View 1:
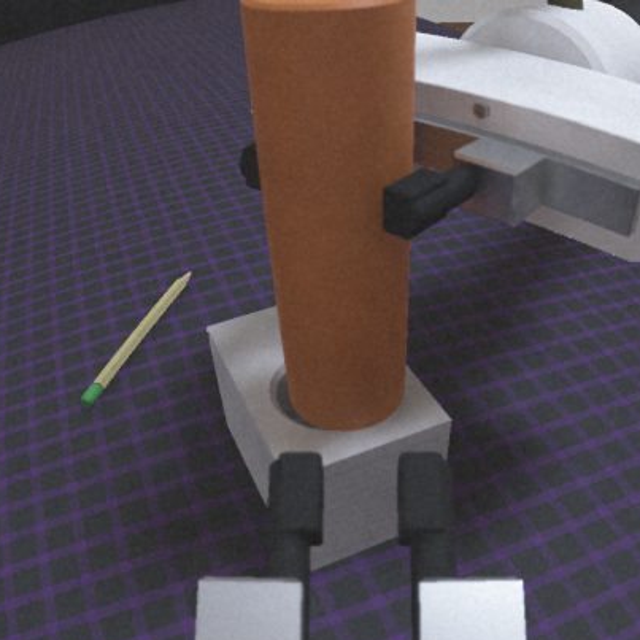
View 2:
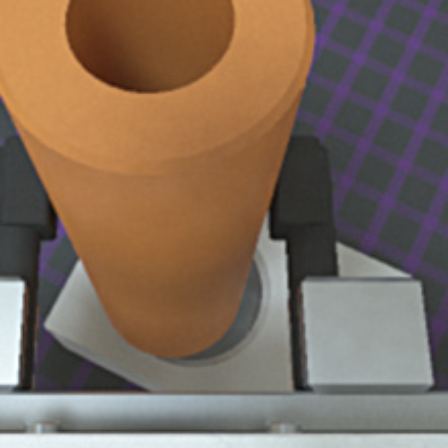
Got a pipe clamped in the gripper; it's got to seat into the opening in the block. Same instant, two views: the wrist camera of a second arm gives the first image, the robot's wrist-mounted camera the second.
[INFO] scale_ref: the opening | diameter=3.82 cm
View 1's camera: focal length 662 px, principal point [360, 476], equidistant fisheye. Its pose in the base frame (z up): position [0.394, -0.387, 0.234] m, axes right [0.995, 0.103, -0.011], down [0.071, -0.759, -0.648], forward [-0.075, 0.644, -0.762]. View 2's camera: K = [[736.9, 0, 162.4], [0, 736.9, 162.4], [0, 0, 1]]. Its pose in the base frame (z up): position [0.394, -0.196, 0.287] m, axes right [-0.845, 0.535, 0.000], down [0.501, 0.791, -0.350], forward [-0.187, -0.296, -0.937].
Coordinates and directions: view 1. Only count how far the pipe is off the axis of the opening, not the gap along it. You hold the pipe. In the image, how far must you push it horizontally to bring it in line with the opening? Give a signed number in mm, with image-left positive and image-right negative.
+5 mm
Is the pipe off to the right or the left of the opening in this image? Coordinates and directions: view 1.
The right
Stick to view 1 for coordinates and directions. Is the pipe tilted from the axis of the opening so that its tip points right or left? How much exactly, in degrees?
right, 1°
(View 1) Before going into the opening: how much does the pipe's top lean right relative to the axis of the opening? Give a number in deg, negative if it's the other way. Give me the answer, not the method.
-1
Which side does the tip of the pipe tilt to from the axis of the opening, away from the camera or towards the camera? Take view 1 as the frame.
away
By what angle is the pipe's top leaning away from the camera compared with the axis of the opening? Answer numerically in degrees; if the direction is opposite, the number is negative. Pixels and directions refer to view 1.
-3
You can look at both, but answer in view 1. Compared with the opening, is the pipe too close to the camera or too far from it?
Too close
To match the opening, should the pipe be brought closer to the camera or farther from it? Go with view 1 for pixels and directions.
Farther
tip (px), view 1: [346, 387]
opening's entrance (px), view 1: [332, 384]
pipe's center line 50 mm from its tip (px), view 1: [340, 259]
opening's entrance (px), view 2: [193, 287]
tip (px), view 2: [171, 286]
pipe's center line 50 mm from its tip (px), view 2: [166, 227]
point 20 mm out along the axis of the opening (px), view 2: [196, 272]
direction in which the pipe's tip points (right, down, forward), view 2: [0.03, 0.40, 0.92]
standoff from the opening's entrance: 2 mm
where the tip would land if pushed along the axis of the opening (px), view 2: [171, 287]
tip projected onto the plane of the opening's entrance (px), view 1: [346, 392]
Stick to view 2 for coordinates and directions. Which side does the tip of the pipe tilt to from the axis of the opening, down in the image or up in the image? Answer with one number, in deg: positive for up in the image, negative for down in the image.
-3
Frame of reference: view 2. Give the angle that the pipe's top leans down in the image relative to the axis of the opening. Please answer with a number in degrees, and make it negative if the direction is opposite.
-3
